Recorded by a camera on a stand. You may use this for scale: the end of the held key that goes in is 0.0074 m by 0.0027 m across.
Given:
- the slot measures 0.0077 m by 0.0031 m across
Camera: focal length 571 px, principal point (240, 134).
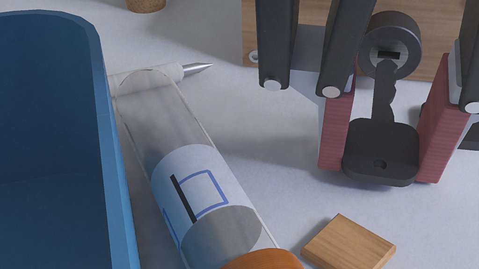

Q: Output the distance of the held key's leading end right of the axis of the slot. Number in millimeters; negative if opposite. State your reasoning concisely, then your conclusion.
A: Tip at (387, 61), slot at (388, 55)
Gap along the axis ≈ 4.2 mm
Pushed straight in, it lands at (387, 55)
Its miss has a component of 1.4 px left
Scale that way ≈ 2.89 px/mm
Offset = 1.4 / 2.89 = 0.5 mm
Final answer: -0.5
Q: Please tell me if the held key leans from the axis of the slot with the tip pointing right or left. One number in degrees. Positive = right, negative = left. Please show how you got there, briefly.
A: Tip at (387, 61)
50 mm back along its center line: (378, 174)
If it were straight, that would be at (389, 151)
The difference has a component of 11.6 px left
At about 3.55 px/mm, that's 11.6 / 3.55 = 3.3 mm
Its rear end leans asin(3.3 / 50) = 4° that way, so its tip points right
Final answer: 4
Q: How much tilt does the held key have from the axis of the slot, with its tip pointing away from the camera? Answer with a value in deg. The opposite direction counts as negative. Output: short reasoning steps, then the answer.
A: Tip at (387, 61)
50 mm back along its center line: (378, 174)
If it were straight, that would be at (389, 151)
The difference has a component of 26.0 px farther from the camera
At about 2.63 px/mm, that's 26.0 / 2.63 = 9.9 mm
Its rear end leans asin(9.9 / 50) = 11° that way, so its tip points closer to the camera
Final answer: -11
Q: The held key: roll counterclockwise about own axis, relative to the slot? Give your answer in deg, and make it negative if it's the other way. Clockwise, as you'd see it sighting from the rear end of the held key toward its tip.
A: -2
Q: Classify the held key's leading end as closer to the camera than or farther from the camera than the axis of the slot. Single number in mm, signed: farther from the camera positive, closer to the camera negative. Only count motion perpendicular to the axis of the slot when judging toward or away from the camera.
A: 0.4
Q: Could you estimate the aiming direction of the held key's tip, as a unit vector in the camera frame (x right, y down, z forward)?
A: [0.21, -0.75, 0.62]
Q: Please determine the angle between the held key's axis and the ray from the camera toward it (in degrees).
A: 42 degrees
